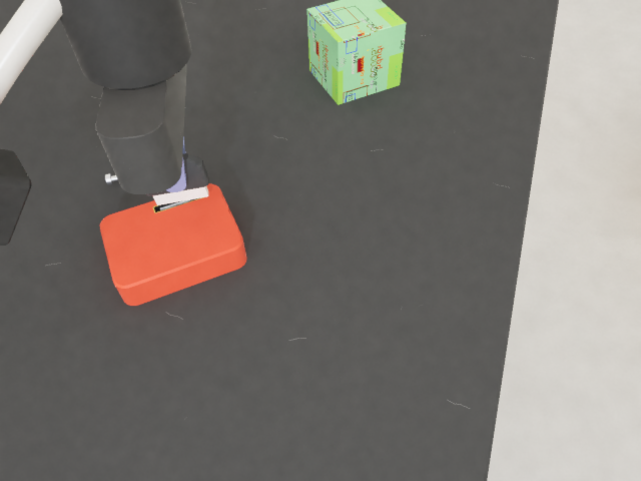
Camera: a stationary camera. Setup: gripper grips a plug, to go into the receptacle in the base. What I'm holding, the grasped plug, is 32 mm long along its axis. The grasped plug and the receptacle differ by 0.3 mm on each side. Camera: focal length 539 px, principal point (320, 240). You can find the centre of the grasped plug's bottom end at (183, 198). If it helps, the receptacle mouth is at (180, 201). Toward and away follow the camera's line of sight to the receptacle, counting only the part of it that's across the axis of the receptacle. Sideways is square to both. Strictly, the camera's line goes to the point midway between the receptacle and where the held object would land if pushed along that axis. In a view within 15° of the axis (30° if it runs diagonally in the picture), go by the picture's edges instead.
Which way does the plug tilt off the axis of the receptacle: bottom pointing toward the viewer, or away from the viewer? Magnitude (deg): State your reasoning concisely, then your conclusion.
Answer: If it were straight, the plug would be seen about 46° from end-on
It's seen about 50° from end-on
Its tail end leans 50 - 46 = 4° away from the viewer, so its bottom points toward the viewer
So: 4 degrees toward
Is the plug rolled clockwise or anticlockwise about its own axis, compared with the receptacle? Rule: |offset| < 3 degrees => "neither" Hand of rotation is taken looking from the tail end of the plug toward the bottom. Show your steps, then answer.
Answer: Across its bottom, its midline runs from (157, 203) to (208, 194)
Matched to the receptacle, that would run from (158, 208) to (207, 189)
So it's rolled about 17° clockwise
So: clockwise
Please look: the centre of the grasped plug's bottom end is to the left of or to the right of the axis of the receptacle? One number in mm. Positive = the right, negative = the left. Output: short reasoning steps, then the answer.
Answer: Bottom at (183, 198), receptacle at (180, 201)
Gap along the axis ≈ 2.6 mm
Pushed straight in, it lands at (184, 201)
Its miss has a component of 3.6 px to the right
Scale that way ≈ 1.58 px/mm
Offset = 3.6 / 1.58 = 2.3 mm
So: +2.3
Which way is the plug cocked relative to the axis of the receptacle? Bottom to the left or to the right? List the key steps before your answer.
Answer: Bottom at (183, 198)
10 mm back along its center line: (178, 187)
If it were straight, that would be at (179, 187)
The difference has a component of 1.2 px to the left
At about 1.62 px/mm, that's 1.2 / 1.62 = 0.7 mm
Its tail end leans asin(0.7 / 10) = 4° that way, so its bottom points to the right
So: right
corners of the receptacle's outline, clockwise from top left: (153, 207), (204, 190), (206, 196), (155, 212)
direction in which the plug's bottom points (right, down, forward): [0.12, 0.66, 0.75]
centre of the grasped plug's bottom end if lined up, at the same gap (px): (179, 198)
